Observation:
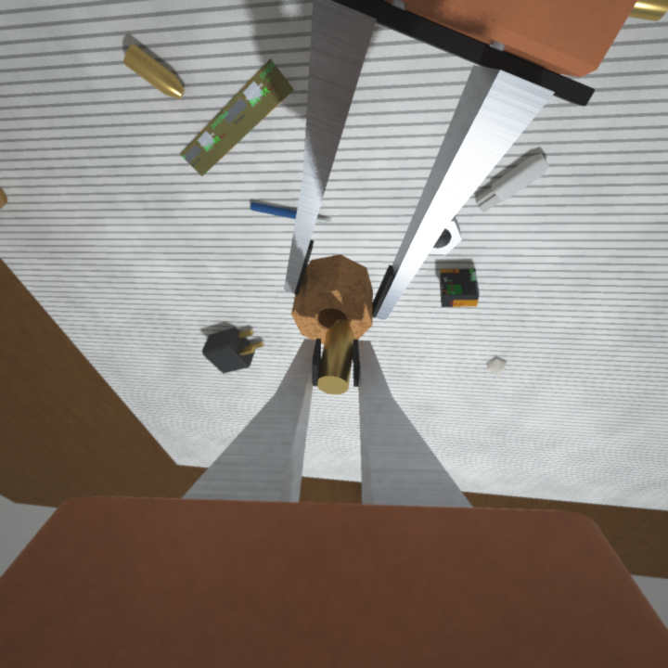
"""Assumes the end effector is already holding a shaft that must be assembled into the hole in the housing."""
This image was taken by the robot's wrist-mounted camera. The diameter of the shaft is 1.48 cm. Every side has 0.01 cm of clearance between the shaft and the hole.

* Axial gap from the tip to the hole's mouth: 0.7 mm
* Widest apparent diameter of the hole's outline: 29 px
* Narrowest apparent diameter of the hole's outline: 20 px
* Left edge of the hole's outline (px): (317, 318)

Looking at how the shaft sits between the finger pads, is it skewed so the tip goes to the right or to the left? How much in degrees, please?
Right, 5.8 deg

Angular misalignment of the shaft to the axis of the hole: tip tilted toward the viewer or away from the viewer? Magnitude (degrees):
Toward, 0.5 deg

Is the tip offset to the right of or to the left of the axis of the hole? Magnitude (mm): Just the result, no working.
Right, 5.7 mm

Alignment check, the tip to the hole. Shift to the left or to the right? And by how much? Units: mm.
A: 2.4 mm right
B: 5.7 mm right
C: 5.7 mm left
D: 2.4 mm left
C
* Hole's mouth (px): (331, 320)
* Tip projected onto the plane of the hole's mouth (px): (342, 323)

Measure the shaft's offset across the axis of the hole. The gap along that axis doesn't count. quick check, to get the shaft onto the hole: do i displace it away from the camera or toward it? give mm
toward the camera, 1.6 mm

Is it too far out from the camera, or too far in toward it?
Too far out from the camera, 1.6 mm.
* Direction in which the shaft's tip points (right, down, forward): [0.13, -0.75, 0.65]
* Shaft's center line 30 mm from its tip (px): (334, 371)

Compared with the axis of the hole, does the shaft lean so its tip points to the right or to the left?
Right

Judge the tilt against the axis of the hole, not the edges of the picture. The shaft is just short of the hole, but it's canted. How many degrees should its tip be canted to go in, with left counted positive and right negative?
+3.4°
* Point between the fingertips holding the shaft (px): (337, 348)
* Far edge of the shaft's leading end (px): (342, 329)
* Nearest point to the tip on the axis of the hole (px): (331, 321)
